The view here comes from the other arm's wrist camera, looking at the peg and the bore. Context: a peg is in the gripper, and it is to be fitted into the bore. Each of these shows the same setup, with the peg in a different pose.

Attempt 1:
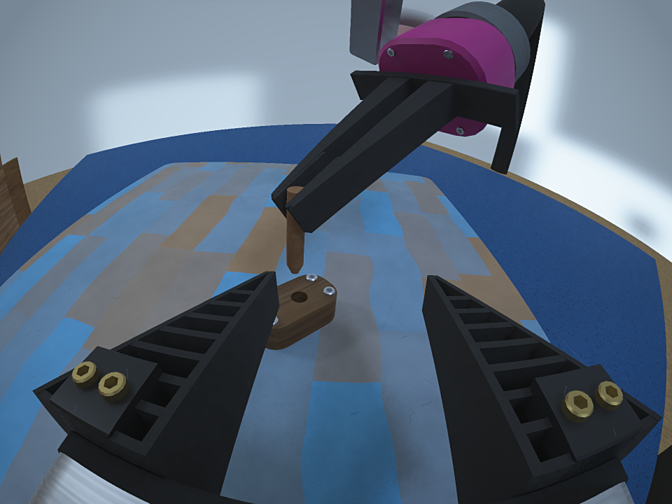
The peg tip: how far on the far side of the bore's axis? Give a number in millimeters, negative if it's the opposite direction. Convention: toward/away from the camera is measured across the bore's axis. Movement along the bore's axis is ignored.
4.7
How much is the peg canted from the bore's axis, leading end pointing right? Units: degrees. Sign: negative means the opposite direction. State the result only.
-1
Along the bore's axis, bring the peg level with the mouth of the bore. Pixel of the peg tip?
[295, 290]

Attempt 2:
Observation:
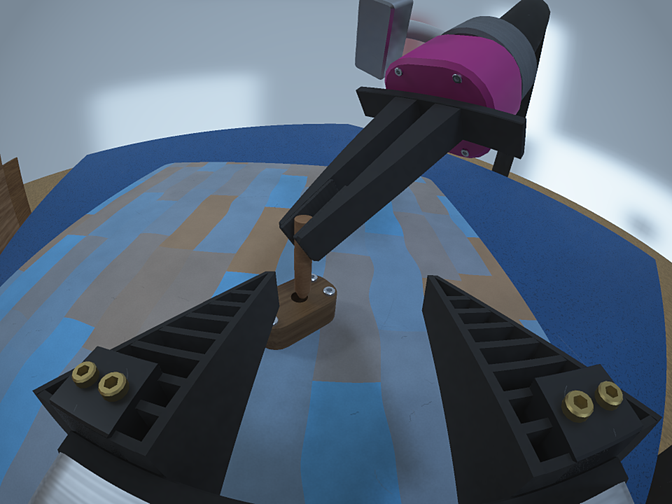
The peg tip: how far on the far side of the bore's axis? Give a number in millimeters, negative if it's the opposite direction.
0.4
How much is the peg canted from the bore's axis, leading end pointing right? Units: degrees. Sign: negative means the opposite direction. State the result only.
0
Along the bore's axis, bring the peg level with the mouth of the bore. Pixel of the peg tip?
[302, 296]

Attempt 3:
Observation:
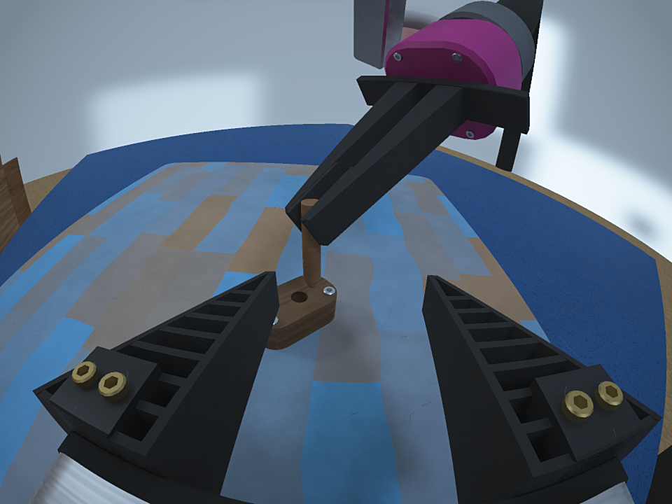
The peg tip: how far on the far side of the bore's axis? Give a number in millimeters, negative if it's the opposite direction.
-0.8
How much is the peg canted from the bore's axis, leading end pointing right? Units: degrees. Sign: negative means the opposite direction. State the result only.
3
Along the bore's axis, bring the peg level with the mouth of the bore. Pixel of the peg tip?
[311, 298]

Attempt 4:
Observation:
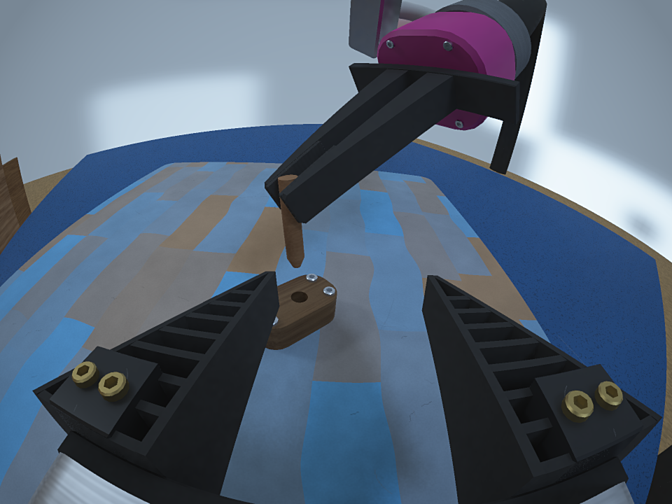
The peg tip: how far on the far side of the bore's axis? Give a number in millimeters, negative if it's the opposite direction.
1.9
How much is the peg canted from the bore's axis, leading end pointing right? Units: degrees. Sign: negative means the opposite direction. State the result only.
6
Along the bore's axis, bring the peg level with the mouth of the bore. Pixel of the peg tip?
[296, 294]

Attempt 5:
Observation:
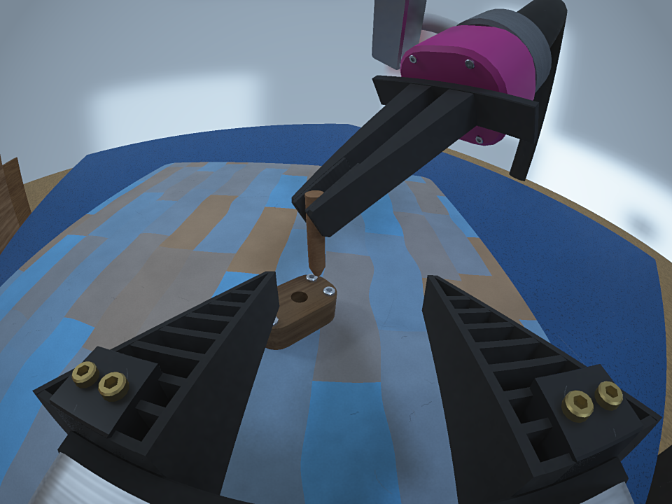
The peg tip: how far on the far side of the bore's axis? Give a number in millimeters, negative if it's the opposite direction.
6.1
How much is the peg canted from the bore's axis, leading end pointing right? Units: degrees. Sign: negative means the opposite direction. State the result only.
4
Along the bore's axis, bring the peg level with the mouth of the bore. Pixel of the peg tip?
[316, 288]

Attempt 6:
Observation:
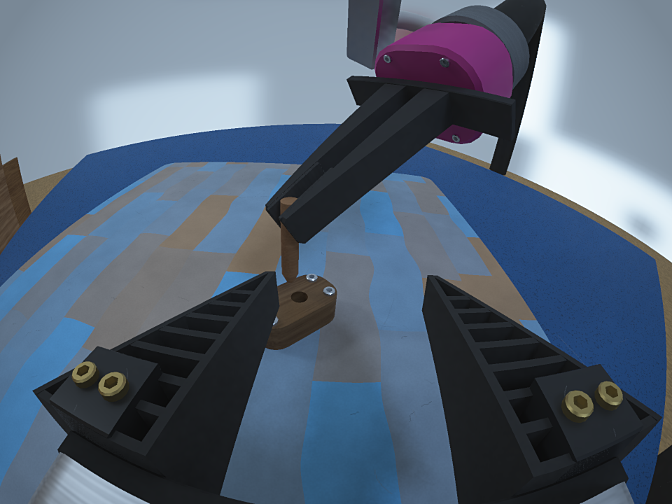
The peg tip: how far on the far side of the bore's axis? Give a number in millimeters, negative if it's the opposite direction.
4.2
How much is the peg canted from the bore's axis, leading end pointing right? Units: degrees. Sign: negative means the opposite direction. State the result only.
0
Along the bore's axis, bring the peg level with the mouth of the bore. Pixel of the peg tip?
[290, 291]

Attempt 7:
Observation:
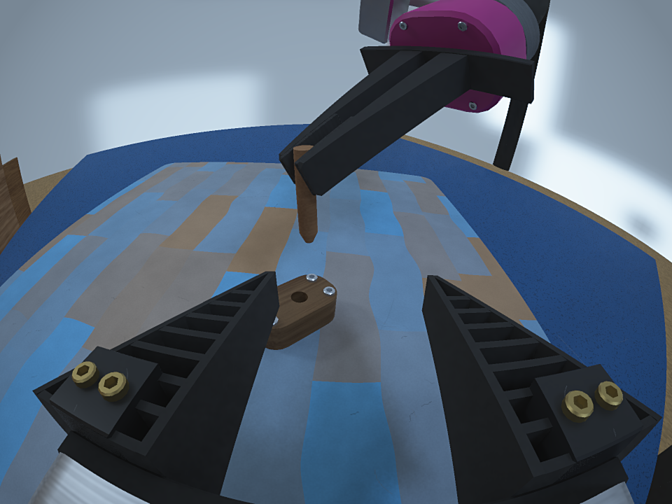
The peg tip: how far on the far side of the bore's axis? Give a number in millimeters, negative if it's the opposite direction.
3.0
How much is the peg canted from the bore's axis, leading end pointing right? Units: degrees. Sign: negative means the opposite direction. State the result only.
5
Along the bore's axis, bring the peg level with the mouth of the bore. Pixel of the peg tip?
[307, 292]

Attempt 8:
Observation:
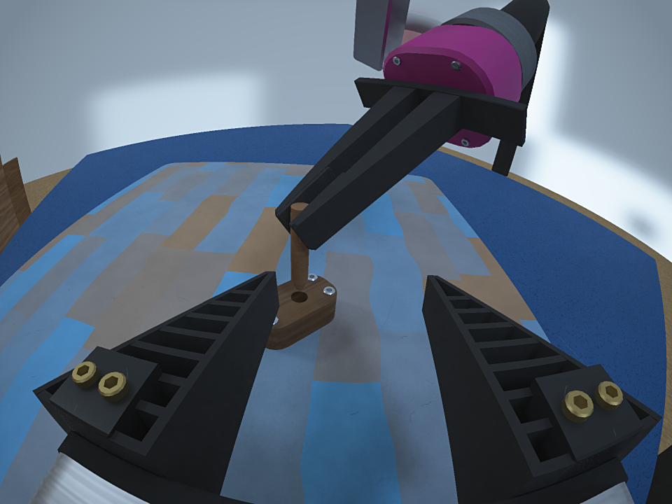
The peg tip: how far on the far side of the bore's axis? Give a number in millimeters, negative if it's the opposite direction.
0.0
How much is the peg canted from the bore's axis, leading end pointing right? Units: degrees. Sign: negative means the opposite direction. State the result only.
0
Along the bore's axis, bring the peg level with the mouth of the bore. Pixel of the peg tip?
[299, 296]
